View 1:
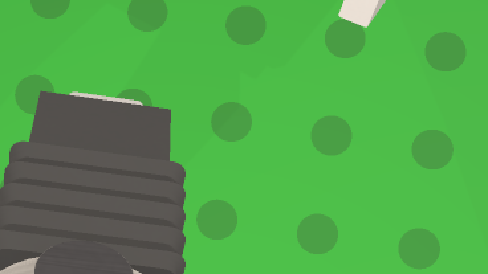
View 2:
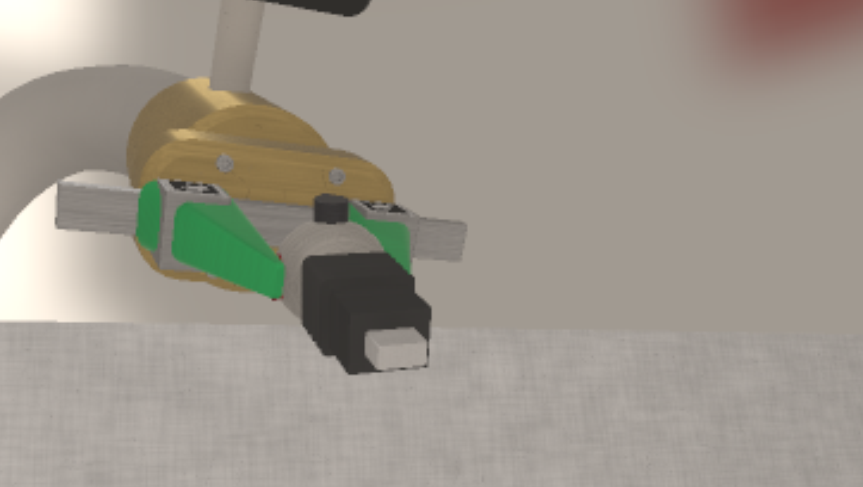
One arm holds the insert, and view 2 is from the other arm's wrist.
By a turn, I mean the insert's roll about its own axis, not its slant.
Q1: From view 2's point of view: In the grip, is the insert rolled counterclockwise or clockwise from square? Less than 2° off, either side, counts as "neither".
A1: counterclockwise
